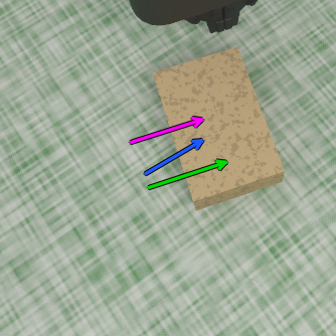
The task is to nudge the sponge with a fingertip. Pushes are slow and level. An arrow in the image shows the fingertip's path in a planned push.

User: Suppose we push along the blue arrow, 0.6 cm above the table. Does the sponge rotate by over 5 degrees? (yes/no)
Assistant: no

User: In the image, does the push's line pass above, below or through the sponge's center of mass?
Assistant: Through it

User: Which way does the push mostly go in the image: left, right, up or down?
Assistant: right

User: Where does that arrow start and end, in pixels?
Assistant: From (145, 173) to (201, 140)
